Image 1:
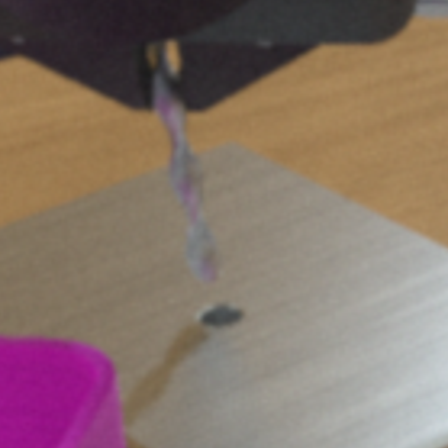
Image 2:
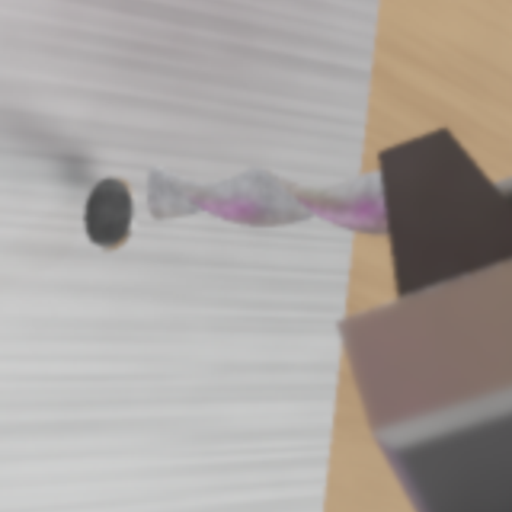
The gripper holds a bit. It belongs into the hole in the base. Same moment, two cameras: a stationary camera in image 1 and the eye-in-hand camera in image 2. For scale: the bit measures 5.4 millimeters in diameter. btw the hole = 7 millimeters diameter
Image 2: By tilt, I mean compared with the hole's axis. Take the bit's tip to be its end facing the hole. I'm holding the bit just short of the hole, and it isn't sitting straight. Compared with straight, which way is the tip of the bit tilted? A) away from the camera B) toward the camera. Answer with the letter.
A
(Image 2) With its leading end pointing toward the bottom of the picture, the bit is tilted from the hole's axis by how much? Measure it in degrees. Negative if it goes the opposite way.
6.8
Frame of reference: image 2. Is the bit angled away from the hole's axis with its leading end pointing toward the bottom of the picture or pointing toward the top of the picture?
Down
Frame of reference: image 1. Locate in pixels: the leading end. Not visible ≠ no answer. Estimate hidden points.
[207, 278]
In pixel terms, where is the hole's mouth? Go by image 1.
[221, 315]
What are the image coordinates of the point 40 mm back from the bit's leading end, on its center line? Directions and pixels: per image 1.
[157, 45]
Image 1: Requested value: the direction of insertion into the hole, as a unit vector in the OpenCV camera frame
[0.08, 0.91, 0.40]
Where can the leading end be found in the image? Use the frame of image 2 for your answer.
[155, 192]
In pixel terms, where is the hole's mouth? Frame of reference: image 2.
[111, 213]
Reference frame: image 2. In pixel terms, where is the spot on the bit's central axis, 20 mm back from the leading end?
[315, 199]
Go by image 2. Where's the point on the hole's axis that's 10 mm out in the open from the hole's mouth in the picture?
[183, 231]
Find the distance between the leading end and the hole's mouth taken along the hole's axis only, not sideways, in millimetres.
5.6 mm
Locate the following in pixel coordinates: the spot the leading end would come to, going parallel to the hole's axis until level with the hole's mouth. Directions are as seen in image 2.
[116, 183]
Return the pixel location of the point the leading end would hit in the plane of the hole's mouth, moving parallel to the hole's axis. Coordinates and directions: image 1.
[211, 308]
